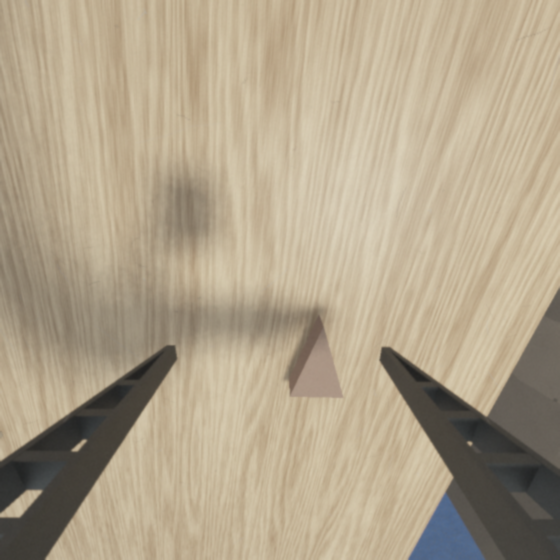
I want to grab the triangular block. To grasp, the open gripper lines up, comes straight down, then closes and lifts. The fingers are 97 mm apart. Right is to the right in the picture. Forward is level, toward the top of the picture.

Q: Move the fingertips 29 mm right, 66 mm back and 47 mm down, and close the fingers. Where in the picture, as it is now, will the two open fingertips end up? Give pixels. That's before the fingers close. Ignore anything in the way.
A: [254, 387] and [379, 388]

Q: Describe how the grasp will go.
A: It's held firmly, and lifts cleanly.
